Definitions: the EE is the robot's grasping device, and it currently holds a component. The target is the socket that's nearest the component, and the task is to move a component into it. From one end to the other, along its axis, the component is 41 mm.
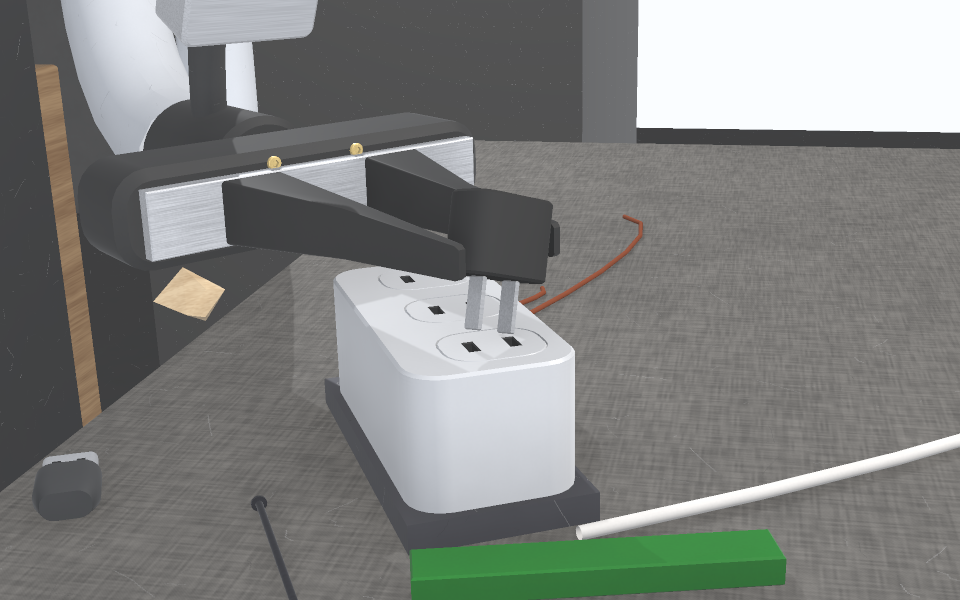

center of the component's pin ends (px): [489, 331]
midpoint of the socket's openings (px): [491, 344]
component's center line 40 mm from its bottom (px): [503, 198]
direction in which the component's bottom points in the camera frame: [-0.10, 0.99, -0.04]
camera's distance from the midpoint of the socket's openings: 36.3 cm
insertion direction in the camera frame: [0.02, 0.95, 0.31]
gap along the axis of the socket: 2.8 mm
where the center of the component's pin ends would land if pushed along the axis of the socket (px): [489, 340]
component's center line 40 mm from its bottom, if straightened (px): [486, 200]
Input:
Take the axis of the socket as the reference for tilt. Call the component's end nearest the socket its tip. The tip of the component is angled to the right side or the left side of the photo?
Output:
It is angled to the left side.
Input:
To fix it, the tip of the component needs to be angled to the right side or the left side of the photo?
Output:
It needs to be angled to the right side.
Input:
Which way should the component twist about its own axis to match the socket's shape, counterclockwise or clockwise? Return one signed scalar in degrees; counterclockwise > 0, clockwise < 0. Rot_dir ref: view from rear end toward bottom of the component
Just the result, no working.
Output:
-20.5
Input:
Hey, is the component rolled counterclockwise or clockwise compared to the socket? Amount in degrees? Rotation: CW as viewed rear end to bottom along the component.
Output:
counterclockwise, 20.5°
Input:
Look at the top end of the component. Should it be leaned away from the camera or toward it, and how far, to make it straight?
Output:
Toward the camera, 20.2 degrees
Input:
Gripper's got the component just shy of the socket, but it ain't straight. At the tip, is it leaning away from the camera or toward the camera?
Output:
Toward
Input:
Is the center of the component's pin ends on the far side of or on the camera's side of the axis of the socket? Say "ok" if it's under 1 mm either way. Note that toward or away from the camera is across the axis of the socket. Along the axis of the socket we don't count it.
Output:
far side
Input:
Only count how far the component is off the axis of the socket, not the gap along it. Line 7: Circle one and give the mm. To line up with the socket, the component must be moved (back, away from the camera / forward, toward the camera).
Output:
Forward, toward the camera, 3.2 mm
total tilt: 21.3°
